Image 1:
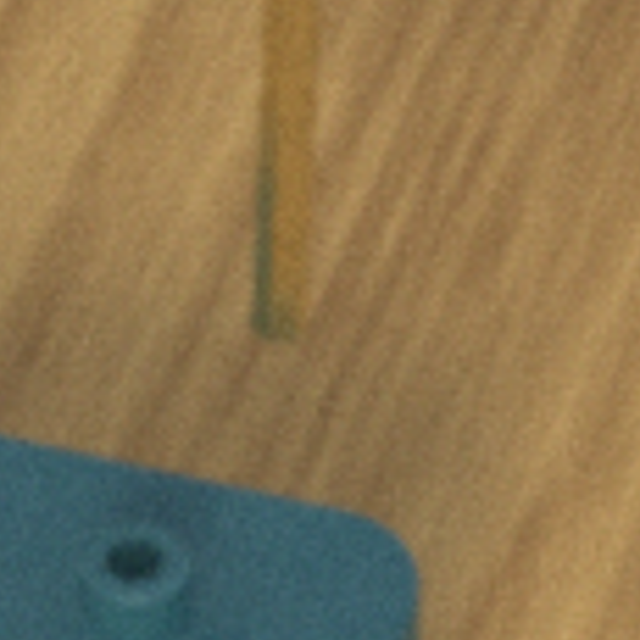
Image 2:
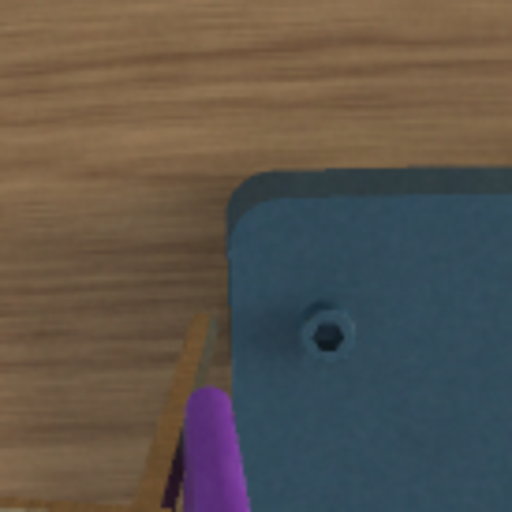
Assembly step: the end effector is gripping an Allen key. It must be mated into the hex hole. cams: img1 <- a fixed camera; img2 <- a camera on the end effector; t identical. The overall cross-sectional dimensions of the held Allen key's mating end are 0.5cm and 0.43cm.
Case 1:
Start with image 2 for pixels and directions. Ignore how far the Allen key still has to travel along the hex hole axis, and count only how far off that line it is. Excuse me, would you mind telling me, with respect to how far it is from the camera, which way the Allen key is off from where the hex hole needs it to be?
Too near the camera

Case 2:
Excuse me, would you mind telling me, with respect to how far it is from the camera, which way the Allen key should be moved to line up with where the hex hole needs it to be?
Farther from the camera

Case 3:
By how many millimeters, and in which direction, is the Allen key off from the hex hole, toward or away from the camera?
9.5 mm toward the camera

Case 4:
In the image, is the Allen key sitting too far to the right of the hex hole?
No

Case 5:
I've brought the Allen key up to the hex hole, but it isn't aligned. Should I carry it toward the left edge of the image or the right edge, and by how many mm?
The right edge, 20.2 mm

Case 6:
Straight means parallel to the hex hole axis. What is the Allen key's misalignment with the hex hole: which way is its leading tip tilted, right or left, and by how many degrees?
Right, 5 degrees

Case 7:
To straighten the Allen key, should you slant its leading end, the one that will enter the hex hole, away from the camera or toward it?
toward
